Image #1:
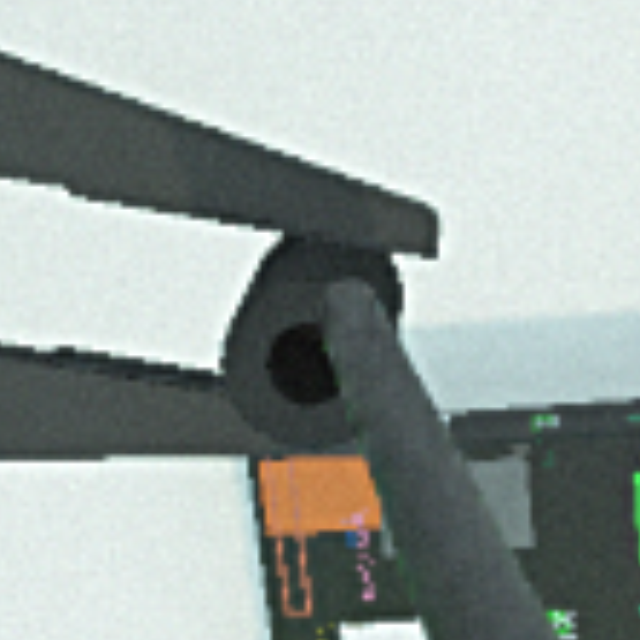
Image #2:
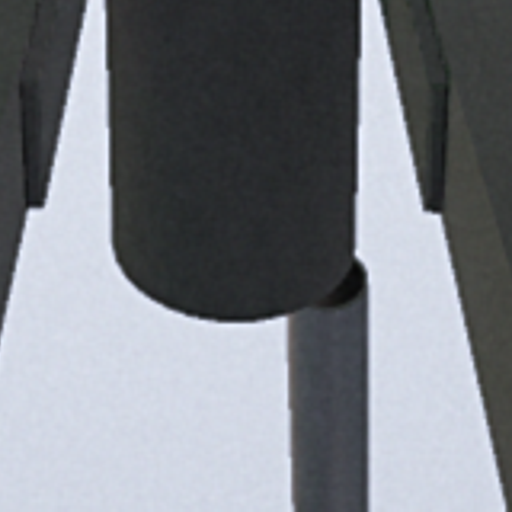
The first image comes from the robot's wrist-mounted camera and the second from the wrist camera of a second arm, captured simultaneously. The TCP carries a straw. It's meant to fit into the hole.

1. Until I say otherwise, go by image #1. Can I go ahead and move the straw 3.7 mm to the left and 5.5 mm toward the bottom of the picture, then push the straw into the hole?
Not yet. Tilt the straw's back end 6 deg to the left, pivoting on its tip. Then make that move, and guide it straight in.

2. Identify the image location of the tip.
(348, 311)

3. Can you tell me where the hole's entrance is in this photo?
(308, 364)

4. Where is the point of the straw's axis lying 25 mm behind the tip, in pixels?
(370, 362)

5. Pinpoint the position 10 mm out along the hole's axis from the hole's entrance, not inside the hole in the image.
(302, 388)

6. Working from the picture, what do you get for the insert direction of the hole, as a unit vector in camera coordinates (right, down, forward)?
[-0.06, -0.24, 0.97]

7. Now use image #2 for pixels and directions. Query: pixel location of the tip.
(326, 277)

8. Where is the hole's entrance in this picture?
(233, 238)

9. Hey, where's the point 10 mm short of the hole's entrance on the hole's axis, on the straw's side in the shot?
(233, 371)

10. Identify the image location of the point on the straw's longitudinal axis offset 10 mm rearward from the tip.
(328, 392)

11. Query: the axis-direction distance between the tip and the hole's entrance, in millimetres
5.0

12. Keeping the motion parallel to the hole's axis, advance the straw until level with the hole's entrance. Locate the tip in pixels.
(327, 211)

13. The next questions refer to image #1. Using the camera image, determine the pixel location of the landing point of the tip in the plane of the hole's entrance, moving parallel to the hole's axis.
(350, 301)
